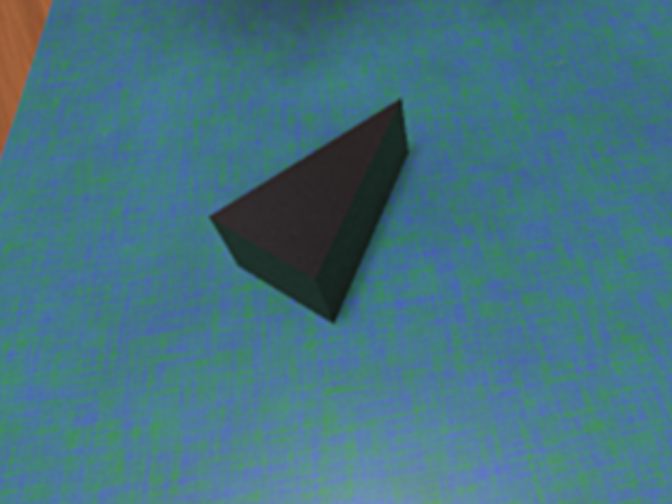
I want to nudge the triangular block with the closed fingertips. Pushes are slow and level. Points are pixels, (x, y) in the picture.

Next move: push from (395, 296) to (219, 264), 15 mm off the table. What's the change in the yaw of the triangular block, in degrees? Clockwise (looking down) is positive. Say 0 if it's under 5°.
60
